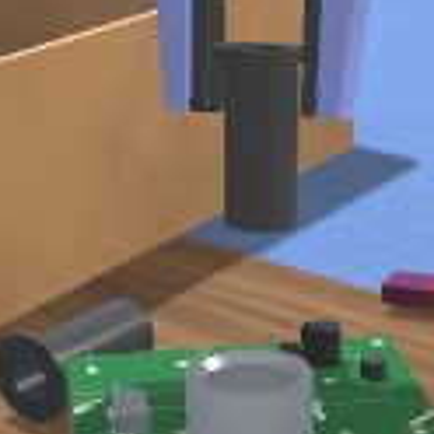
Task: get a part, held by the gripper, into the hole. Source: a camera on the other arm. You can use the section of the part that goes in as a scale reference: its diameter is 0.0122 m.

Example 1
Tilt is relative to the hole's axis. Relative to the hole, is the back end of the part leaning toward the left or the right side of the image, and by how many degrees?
Toward the right side, 1.8 degrees
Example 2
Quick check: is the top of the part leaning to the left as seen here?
No.
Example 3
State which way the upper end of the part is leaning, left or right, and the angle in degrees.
Right, 1.8 degrees
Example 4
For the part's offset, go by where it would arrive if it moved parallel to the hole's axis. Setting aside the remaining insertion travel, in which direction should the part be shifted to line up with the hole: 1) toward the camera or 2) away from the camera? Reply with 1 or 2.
1
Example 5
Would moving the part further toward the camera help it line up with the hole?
Yes
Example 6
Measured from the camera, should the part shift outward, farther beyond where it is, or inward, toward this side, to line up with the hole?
Inward
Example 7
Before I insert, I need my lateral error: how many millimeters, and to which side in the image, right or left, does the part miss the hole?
2.4 mm, right
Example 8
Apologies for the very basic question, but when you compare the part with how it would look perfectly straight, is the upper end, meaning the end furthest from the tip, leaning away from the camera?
Yes
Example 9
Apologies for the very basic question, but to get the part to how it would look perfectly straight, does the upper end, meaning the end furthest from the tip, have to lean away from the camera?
No
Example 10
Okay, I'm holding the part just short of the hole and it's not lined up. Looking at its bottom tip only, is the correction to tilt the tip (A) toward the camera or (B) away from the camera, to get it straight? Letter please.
B
